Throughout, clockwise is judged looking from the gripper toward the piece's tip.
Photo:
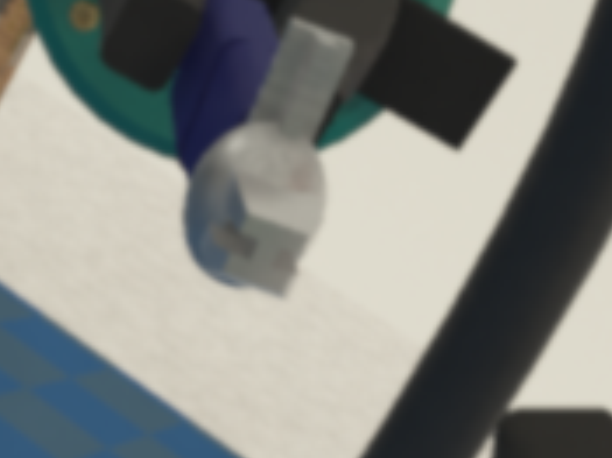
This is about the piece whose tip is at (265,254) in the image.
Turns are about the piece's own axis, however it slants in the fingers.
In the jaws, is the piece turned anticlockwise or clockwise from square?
Clockwise

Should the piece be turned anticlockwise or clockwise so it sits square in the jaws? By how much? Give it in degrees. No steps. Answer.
Anticlockwise, 8.1°
